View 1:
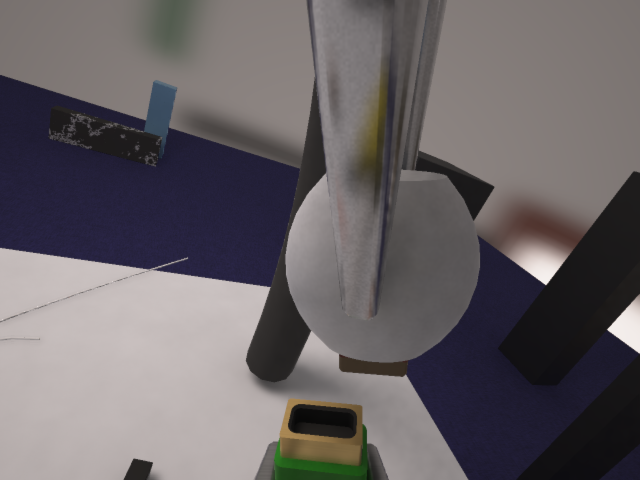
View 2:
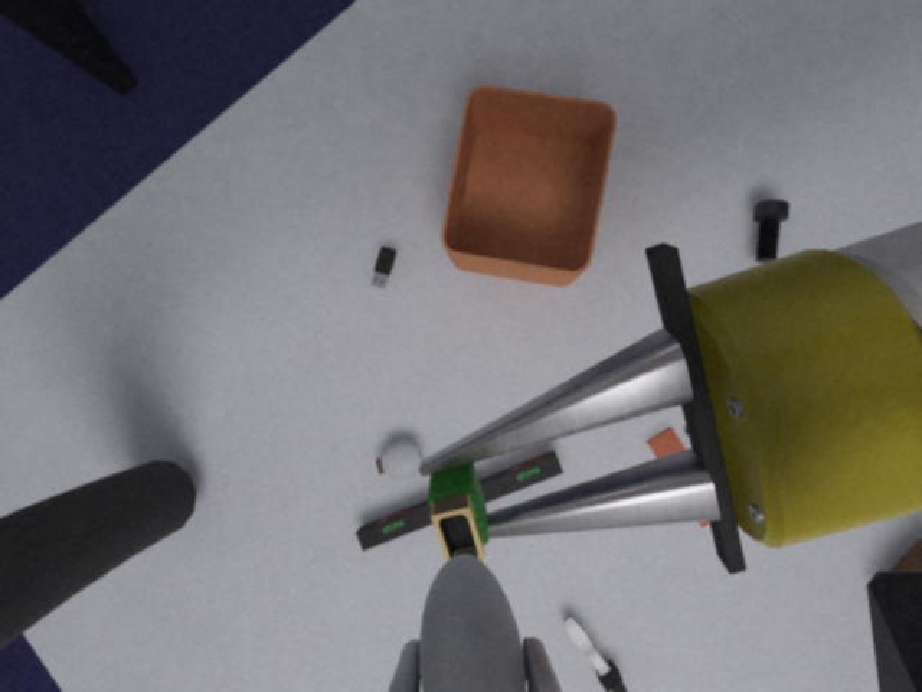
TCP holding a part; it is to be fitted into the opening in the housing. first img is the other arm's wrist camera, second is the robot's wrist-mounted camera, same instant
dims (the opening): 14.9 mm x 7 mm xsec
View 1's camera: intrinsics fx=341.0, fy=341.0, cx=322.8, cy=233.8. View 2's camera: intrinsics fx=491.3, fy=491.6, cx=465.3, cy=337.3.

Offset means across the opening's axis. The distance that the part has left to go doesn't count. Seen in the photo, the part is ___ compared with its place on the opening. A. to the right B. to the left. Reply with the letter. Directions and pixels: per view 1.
A

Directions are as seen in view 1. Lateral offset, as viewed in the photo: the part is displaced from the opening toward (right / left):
Right

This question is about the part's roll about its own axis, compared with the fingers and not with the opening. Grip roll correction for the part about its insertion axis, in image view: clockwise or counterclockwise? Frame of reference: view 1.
clockwise

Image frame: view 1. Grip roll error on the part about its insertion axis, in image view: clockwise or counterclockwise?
counterclockwise

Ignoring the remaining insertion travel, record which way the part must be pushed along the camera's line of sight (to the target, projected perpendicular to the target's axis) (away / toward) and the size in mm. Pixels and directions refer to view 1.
Away, 5.9 mm
